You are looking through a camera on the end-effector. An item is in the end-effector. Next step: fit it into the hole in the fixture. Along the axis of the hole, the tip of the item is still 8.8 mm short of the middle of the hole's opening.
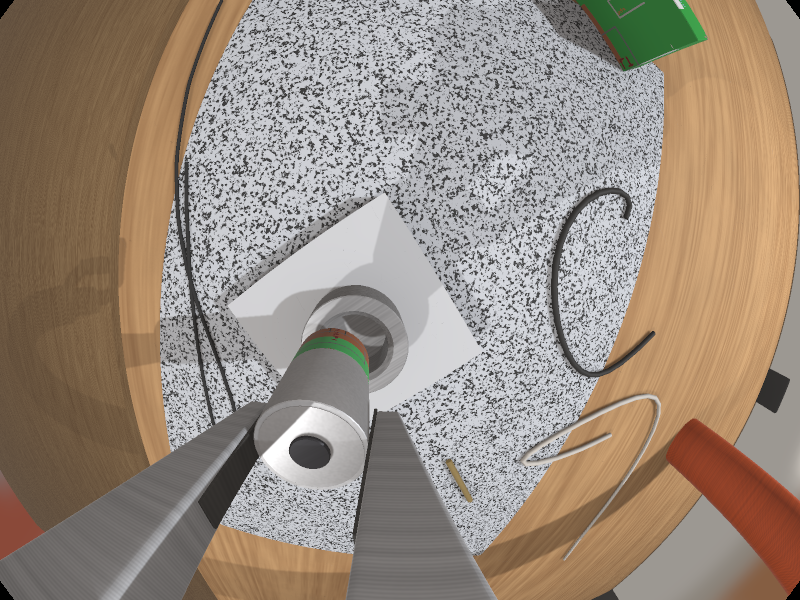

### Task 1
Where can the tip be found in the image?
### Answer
(333, 362)

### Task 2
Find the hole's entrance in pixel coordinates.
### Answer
(354, 348)

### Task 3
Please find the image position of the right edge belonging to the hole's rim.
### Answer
(387, 354)

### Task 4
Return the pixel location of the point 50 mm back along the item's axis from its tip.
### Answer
(310, 451)

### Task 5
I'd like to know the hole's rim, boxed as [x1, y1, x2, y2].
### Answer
[320, 316, 388, 378]

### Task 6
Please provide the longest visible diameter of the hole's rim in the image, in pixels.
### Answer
68 px

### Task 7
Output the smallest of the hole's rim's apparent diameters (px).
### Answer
62 px

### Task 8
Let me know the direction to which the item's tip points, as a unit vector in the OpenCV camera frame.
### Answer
[-0.10, -0.20, 0.98]

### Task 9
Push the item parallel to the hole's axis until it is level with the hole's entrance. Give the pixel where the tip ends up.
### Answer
(335, 352)

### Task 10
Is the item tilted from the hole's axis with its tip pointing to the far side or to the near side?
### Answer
Far side

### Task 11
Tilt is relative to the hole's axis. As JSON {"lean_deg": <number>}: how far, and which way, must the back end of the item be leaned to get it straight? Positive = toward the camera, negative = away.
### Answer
{"lean_deg": -2}

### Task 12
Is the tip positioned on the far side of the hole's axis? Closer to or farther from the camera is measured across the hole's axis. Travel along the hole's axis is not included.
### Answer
Yes

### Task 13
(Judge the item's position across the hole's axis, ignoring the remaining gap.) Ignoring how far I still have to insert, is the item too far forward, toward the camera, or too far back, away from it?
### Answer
It's too far back.
